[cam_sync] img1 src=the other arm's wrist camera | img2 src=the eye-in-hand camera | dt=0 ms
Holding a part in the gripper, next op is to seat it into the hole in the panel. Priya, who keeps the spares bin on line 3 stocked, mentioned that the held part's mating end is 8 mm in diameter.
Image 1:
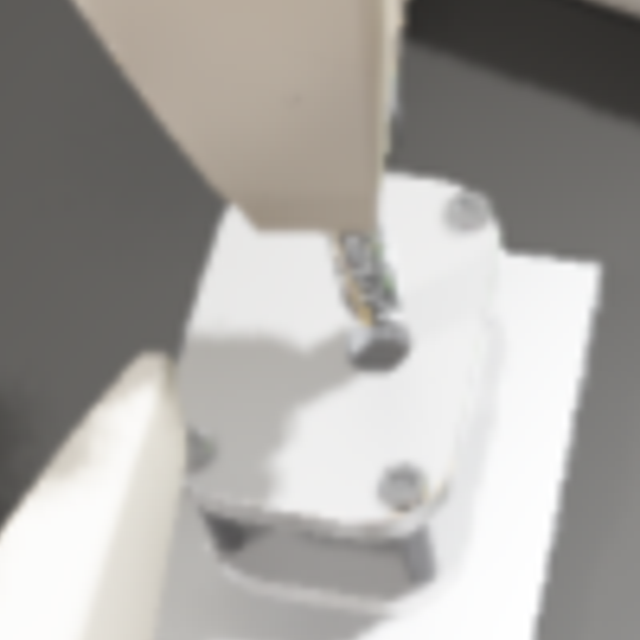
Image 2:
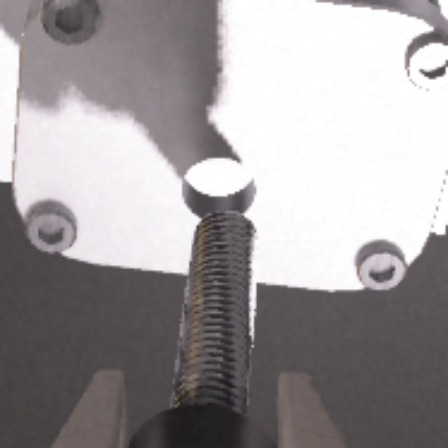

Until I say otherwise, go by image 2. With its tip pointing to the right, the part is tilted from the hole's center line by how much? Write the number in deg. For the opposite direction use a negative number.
+4

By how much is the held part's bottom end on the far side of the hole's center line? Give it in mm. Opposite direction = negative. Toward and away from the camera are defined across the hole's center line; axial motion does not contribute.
0

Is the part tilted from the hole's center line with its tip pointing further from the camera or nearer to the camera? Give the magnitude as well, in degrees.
0 degrees
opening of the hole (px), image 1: [378, 344]
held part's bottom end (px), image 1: [374, 301]
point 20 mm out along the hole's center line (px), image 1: [361, 264]
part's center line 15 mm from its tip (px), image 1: [360, 244]
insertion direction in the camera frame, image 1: [0.03, 0.47, 0.88]
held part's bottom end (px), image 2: [226, 237]
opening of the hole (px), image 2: [218, 190]
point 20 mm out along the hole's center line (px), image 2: [219, 284]
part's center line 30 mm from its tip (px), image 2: [210, 396]
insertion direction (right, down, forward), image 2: [0.00, -0.63, 0.78]
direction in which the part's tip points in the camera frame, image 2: [0.07, -0.63, 0.77]
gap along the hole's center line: 10 mm
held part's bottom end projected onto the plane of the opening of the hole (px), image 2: [225, 193]
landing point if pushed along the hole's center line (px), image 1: [382, 338]

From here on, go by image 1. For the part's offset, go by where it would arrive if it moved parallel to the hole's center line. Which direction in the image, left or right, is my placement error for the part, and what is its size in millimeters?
Right, 1 mm

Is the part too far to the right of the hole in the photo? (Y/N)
Y
